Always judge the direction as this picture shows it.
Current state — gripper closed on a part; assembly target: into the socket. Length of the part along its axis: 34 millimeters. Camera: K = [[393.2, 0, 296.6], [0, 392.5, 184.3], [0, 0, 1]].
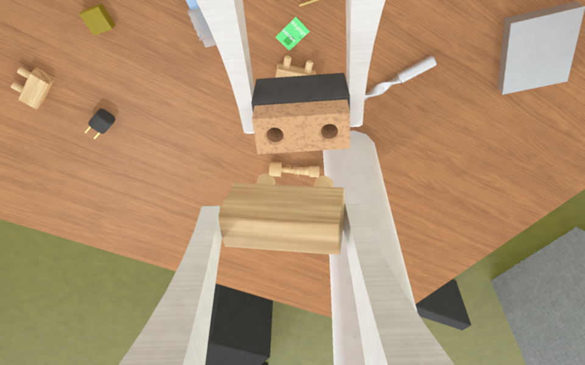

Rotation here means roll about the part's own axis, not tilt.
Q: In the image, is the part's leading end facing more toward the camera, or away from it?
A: Away
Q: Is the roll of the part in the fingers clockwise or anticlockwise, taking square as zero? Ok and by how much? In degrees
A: 6° anticlockwise
